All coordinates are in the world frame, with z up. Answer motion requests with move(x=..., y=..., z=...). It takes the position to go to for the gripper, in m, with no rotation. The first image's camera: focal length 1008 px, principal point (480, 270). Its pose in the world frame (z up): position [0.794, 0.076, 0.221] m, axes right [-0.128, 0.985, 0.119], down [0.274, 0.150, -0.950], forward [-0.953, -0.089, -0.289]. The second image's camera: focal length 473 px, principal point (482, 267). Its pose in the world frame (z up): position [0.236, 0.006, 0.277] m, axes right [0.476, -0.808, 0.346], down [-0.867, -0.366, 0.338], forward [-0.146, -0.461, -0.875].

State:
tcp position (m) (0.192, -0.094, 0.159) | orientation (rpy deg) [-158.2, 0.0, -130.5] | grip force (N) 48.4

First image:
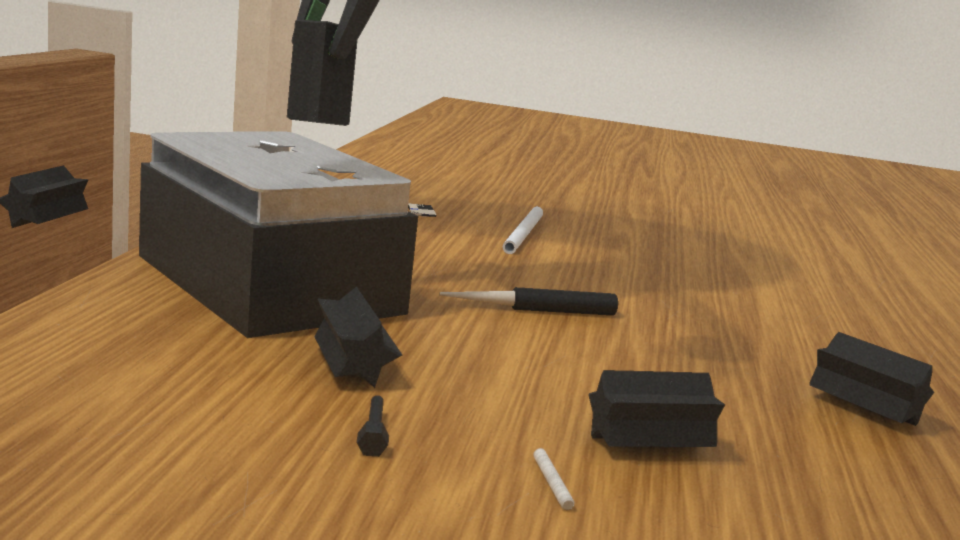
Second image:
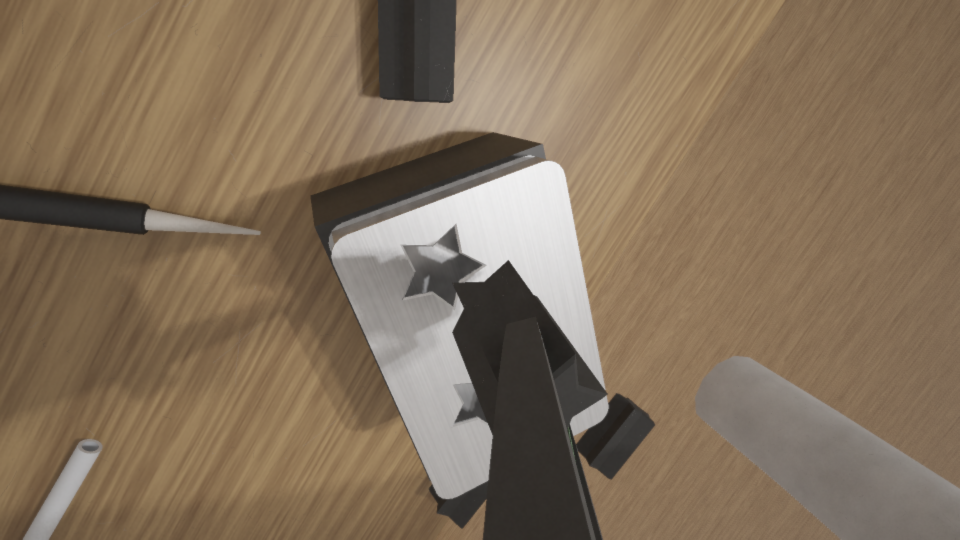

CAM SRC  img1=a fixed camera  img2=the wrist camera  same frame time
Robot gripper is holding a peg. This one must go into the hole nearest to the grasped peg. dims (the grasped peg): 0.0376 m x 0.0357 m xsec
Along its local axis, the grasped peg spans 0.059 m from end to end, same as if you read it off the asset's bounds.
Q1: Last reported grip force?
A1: 48.4 N
